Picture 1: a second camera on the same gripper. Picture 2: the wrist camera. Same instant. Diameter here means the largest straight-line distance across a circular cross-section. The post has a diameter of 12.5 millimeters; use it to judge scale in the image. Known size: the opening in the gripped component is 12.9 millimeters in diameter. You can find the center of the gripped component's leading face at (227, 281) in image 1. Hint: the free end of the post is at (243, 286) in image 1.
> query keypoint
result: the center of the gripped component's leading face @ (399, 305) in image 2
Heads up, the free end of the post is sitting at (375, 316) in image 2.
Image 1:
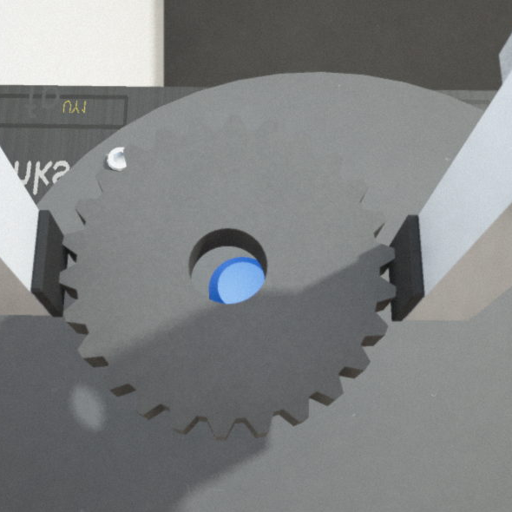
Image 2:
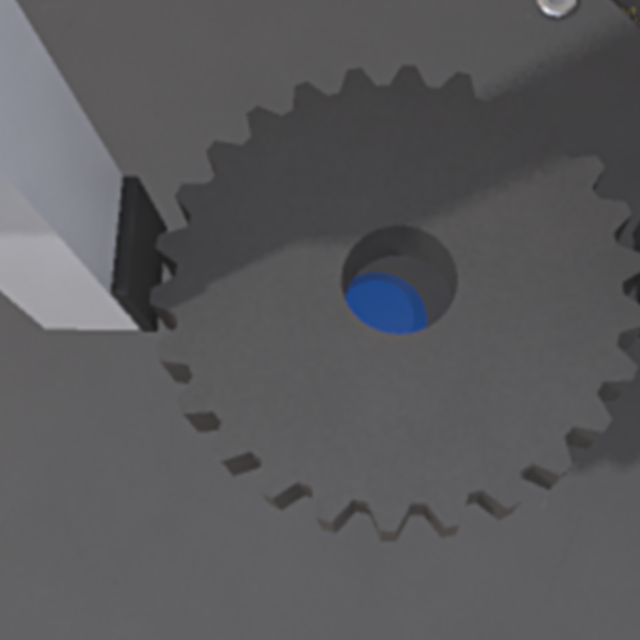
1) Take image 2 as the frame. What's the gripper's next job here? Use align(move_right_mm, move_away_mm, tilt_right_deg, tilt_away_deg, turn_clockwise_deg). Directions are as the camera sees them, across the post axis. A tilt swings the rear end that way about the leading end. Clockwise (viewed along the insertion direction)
align(-2.8, -0.2, 0, -2, 0)
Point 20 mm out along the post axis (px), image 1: (246, 244)
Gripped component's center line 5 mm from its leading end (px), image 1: (227, 272)
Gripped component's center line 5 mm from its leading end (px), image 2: (399, 290)
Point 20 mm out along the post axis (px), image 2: (372, 259)
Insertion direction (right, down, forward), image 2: [0.00, 0.30, 0.95]
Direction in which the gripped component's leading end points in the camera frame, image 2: [0.00, 0.34, 0.94]
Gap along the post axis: 3.5 mm
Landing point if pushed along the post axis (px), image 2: (398, 314)
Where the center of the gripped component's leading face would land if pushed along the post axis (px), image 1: (227, 287)
